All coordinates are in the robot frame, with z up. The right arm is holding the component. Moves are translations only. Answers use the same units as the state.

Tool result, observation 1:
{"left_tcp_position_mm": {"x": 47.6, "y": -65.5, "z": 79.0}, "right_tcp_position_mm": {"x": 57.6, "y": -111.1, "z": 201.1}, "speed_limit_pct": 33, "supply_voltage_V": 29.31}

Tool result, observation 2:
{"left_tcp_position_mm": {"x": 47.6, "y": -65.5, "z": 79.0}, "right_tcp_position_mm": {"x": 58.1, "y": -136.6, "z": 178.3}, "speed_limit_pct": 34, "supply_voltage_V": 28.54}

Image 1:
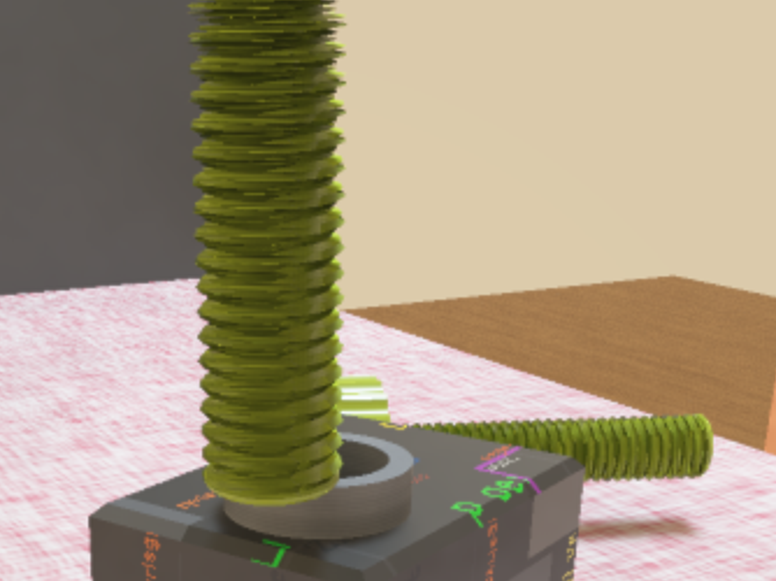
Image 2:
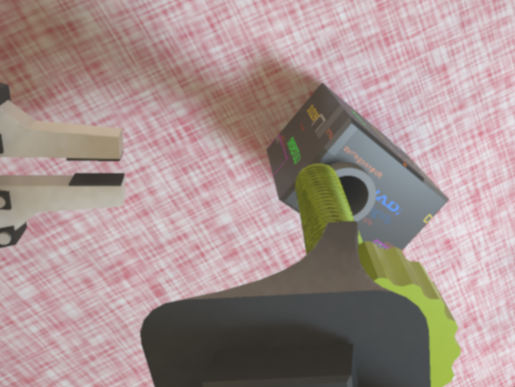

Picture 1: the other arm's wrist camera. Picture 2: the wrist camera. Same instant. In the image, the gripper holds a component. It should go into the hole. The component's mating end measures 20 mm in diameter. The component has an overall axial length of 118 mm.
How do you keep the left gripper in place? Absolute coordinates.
{"x": 47.6, "y": -65.5, "z": 79.0}
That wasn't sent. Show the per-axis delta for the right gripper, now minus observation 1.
{"x": 0.5, "y": -25.5, "z": -22.8}
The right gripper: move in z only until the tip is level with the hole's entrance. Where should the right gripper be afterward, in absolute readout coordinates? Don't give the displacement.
{"x": 58.1, "y": -136.6, "z": 177.5}
